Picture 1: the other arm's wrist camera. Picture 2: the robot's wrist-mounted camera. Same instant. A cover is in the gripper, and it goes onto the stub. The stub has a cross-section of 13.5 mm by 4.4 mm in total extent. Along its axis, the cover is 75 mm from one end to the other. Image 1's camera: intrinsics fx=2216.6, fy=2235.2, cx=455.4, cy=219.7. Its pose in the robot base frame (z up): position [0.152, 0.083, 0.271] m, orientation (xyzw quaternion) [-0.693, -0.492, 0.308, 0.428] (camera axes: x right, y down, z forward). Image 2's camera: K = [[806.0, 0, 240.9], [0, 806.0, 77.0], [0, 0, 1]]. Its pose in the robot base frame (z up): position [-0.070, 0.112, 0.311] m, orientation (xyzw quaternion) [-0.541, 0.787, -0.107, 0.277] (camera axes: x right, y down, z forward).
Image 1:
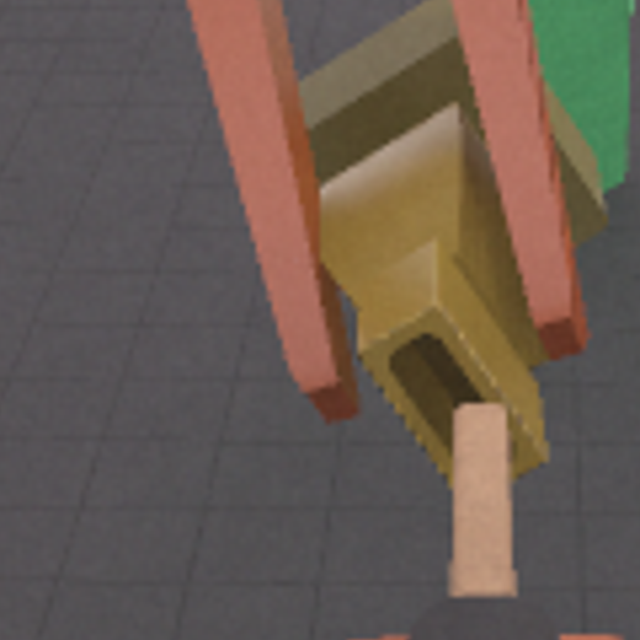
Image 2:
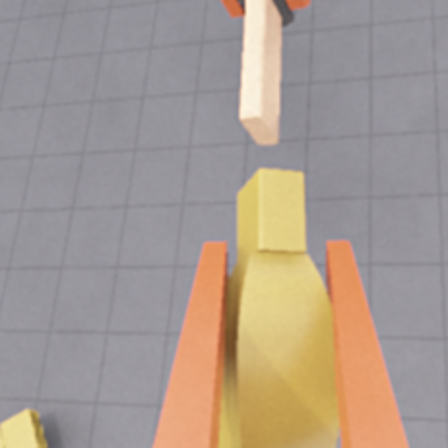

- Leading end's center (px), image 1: [452, 407]
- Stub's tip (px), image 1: [481, 476]
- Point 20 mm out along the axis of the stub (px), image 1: [479, 355]
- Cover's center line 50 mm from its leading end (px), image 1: [444, 203]
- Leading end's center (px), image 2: [269, 183]
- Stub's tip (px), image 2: [259, 131]
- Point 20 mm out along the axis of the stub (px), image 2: [255, 228]
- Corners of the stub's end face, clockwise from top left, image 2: [238, 118], [260, 116], [279, 143], [258, 145]
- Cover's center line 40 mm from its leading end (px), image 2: [272, 408]
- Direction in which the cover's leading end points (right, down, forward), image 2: [0.00, -0.92, 0.40]
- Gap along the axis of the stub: 11.1 mm
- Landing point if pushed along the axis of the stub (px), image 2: [270, 130]
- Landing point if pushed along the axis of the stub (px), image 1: [452, 477]
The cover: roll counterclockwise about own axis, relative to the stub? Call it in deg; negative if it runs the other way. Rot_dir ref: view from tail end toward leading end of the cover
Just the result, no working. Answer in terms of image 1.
-32
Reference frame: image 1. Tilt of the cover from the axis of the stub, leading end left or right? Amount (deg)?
Right, 1 deg
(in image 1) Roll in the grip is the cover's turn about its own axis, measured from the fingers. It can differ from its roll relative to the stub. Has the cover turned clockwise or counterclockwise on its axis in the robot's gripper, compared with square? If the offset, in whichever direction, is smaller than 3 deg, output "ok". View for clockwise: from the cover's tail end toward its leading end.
Clockwise
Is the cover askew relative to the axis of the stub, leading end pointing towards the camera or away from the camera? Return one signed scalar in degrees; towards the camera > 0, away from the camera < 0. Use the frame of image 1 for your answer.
5
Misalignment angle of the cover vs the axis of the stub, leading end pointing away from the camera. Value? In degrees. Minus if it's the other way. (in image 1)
-5
